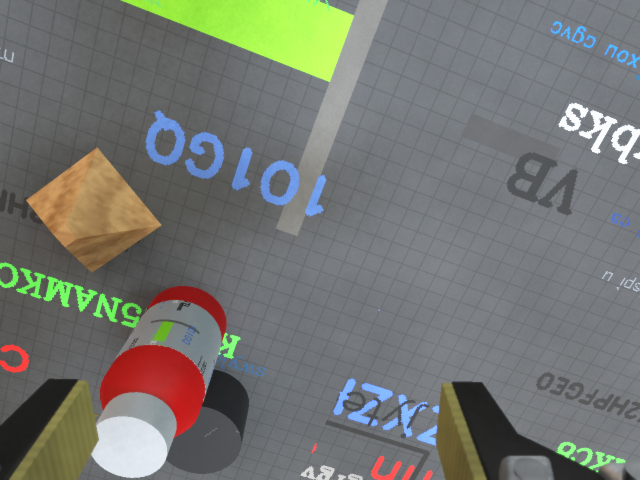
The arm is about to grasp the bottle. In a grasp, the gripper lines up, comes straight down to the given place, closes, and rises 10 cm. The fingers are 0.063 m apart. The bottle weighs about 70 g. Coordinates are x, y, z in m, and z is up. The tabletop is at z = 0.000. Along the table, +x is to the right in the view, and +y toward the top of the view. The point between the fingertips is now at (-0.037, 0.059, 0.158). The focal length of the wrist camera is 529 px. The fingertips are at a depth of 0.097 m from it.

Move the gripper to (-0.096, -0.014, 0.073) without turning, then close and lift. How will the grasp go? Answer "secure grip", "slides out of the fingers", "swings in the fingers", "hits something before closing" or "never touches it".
secure grip
